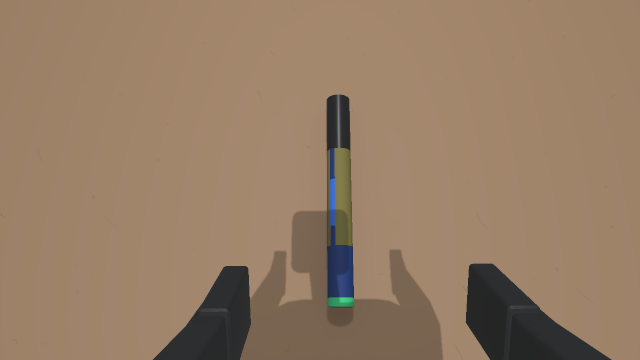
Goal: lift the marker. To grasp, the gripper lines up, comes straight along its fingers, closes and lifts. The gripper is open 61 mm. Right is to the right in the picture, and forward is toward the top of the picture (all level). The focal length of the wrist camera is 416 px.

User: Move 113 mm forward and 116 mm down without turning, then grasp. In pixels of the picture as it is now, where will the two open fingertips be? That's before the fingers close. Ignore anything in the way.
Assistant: (290, 124) and (386, 123)

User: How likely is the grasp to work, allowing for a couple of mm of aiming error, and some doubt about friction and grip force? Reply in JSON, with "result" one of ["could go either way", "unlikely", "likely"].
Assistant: {"result": "unlikely"}

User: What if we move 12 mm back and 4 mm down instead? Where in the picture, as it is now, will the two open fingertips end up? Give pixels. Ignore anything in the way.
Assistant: (249, 341) and (467, 338)
